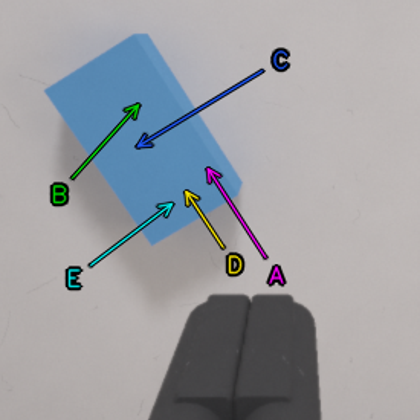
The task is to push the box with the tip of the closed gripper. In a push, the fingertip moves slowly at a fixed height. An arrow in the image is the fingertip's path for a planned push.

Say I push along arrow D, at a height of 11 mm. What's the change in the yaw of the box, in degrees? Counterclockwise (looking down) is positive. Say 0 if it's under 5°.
0
